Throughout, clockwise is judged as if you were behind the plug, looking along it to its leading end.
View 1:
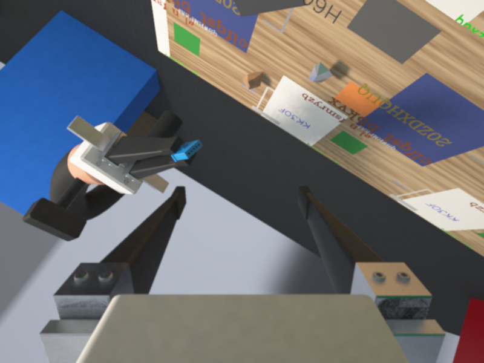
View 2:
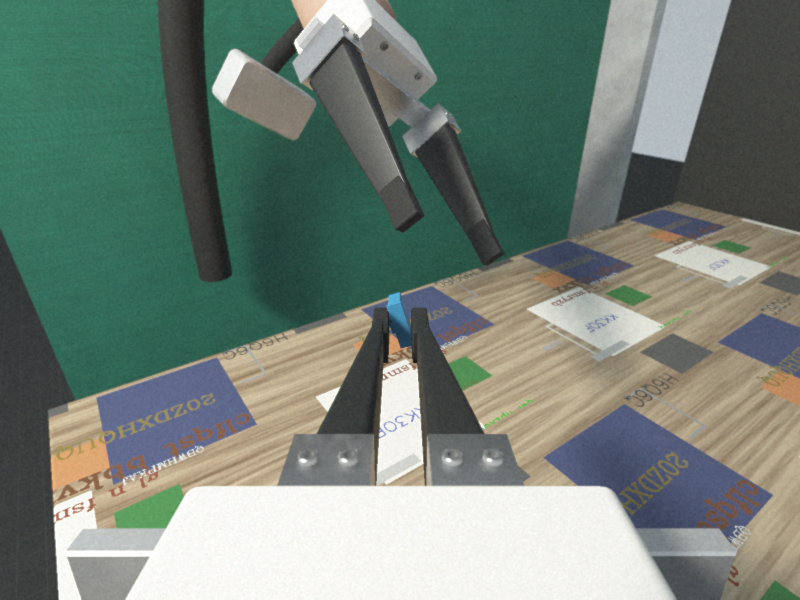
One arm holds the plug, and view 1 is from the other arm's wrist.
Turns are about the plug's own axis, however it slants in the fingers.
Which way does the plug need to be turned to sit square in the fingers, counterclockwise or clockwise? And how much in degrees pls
clockwise, 18°
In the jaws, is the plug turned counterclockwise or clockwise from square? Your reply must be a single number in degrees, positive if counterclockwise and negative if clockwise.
18
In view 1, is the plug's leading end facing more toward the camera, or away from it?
toward
